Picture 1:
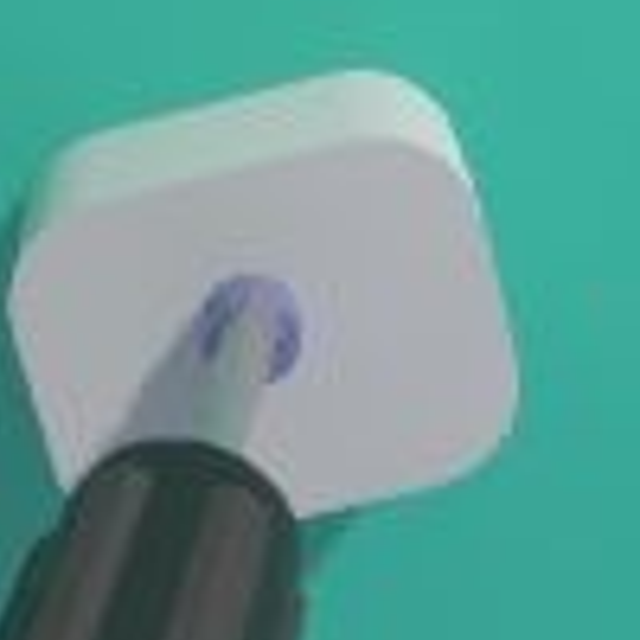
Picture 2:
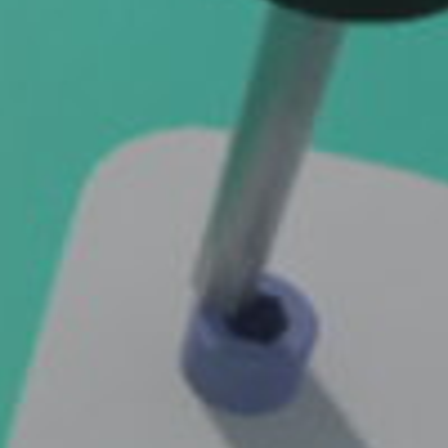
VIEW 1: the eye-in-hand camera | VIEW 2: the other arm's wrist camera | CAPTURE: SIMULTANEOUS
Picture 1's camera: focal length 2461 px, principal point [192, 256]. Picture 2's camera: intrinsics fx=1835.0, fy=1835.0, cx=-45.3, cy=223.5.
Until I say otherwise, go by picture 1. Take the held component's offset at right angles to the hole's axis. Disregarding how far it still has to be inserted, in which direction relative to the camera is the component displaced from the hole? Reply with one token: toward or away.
toward

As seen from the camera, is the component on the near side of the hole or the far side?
near

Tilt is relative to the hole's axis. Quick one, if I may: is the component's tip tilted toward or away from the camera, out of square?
Toward

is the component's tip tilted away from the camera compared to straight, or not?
no

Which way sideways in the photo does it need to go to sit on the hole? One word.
left

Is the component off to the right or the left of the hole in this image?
The right

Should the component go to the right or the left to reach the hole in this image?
The left

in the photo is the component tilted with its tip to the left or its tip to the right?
right
